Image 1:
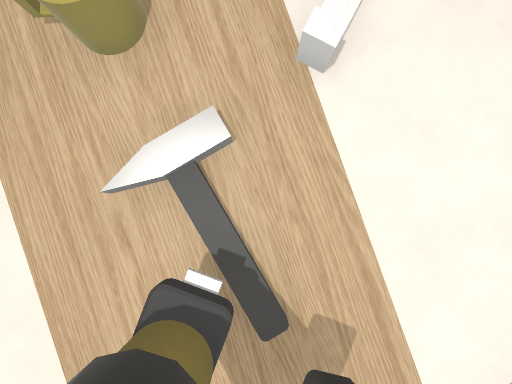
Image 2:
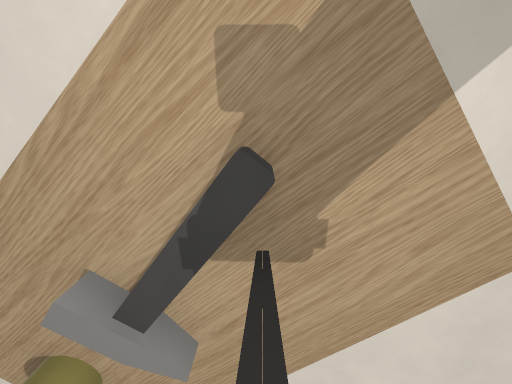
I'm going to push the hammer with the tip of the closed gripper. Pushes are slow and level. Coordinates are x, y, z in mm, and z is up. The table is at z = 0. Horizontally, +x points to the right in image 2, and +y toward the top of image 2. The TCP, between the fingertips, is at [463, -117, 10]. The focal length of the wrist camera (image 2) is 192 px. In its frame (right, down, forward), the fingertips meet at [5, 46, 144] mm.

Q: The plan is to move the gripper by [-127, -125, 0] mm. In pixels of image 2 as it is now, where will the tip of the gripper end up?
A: [133, 355]

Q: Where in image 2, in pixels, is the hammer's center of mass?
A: [126, 318]

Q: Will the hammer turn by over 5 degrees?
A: Yes.

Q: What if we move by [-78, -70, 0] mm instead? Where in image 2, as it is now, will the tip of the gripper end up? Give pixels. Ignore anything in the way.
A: [174, 317]
